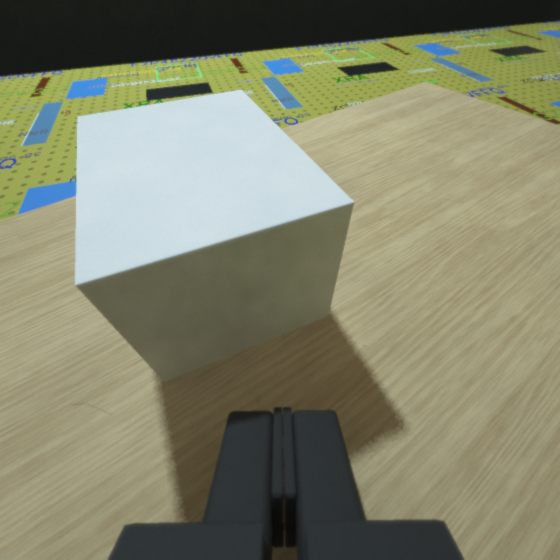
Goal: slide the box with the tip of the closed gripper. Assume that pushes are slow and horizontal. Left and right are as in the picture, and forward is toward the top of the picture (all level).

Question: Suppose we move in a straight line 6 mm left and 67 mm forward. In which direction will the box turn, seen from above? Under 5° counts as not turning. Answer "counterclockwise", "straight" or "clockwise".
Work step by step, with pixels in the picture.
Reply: The push goes from (282, 427) to (268, 260).
In the picture, it goes mostly up.
The center of mass is at (207, 219). Projected to the push's height, it's at (214, 247).
The push's line passes right of the center of mass.
Pushing up, right of the center of mass, turns it counterclockwise.
Answer: counterclockwise
